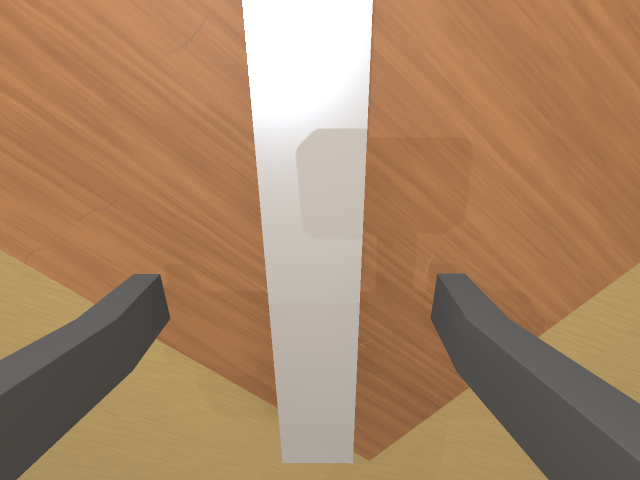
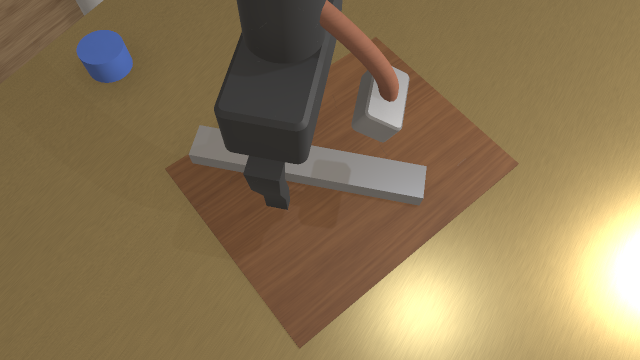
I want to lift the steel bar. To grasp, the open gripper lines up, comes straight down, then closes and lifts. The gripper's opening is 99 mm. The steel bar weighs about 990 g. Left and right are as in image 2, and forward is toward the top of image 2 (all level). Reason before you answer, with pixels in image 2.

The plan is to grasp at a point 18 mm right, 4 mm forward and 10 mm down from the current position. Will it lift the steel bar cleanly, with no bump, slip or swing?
Open fingertips: (299, 198) and (320, 112)
Their height above the table: 7 mm
Way in: clear.
The fingers overlap it by 10 mm from their tips.
Width at the pads: 33 mm
Once gripped, the pads press on it head-on.
Weight: about 990 g
Center of mass: (307, 164), 1 mm horizontally from the middle of where it's gripped
The pads can hold that.
Answer: Yes
